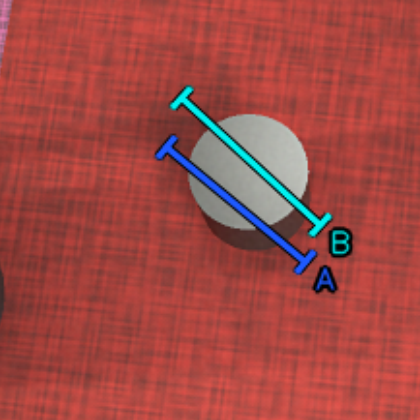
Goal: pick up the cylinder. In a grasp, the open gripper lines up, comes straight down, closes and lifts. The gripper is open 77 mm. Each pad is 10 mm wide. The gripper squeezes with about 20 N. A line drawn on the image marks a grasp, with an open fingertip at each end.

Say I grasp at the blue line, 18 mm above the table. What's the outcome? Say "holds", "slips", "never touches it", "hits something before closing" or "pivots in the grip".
holds
